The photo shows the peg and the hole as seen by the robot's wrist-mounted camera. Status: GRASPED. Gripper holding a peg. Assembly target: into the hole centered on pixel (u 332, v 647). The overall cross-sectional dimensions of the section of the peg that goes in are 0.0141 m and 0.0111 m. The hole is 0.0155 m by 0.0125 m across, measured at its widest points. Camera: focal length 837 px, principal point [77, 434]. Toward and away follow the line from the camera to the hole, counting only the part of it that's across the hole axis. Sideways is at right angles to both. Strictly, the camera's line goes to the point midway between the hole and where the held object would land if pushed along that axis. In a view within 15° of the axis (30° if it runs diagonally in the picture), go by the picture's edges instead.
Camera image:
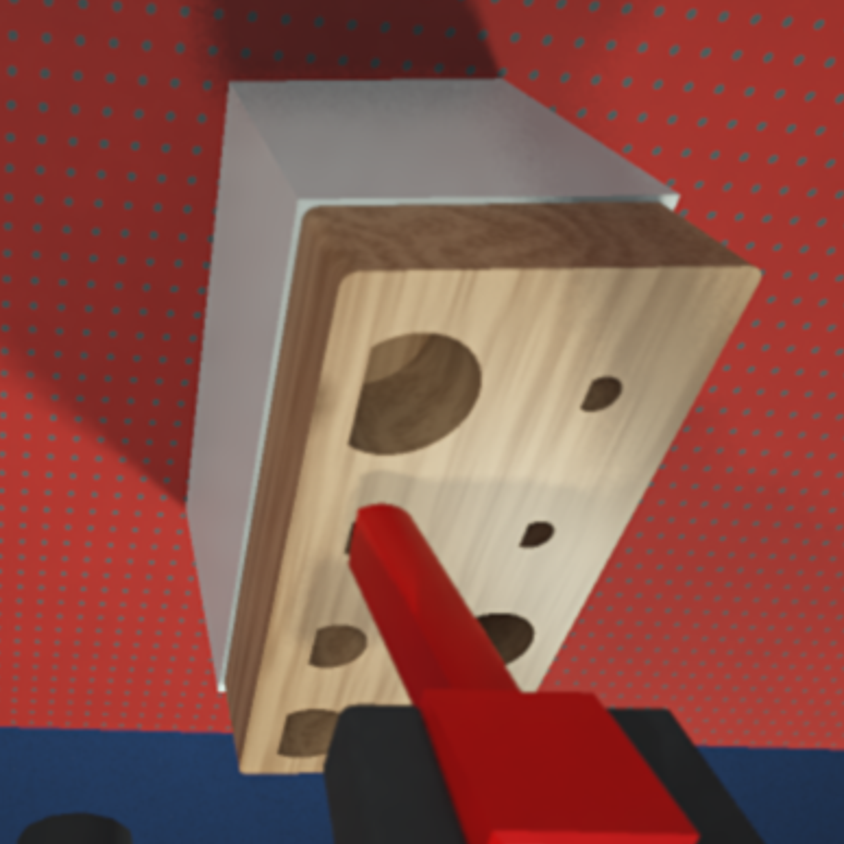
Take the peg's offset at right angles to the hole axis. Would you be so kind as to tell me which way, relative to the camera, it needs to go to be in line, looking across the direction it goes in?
Away from the camera
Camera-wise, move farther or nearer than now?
Farther
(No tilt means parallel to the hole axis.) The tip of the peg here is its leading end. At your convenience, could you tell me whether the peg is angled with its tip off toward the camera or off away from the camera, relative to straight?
Away
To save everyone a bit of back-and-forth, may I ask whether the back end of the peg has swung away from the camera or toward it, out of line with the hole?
Toward
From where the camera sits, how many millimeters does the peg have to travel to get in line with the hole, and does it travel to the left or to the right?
14.7 mm, to the left
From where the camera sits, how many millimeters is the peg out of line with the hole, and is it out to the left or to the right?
14.7 mm, to the right
